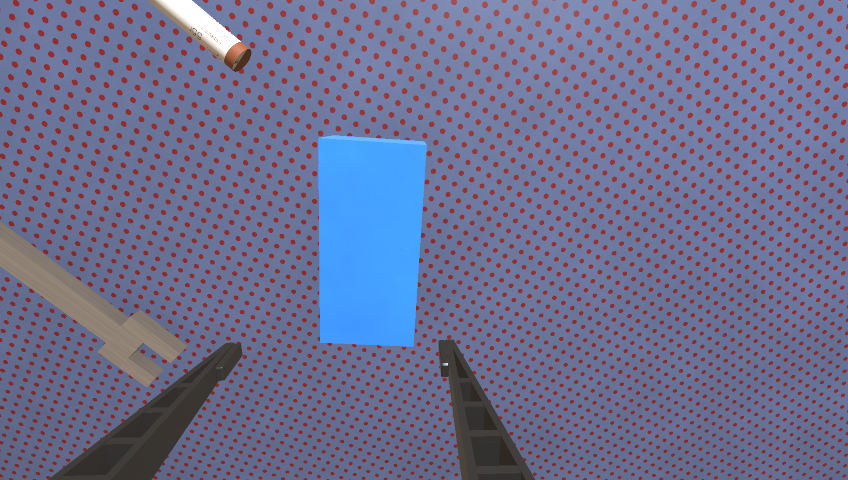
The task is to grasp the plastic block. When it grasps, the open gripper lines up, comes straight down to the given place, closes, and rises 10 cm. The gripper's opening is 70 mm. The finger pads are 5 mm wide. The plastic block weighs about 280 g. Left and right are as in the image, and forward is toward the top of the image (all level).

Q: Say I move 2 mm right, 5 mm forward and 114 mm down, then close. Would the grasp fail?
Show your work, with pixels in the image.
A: Open fingertips: (318, 242) and (429, 241)
Their height above the table: 24 mm
Way in: clear.
The fingers overlap it by 19 mm from their tips.
Width at the pads: 58 mm
Once gripped, the pads press on it head-on.
Weight: about 280 g
Center of mass: (373, 240), 1 mm horizontally from the middle of where it's gripped
The pads can hold that.
Answer: No

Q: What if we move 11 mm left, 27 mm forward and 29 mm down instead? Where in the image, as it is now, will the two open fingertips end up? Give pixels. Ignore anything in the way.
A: (234, 252) and (406, 251)

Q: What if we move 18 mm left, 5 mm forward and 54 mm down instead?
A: (248, 278) and (394, 276)
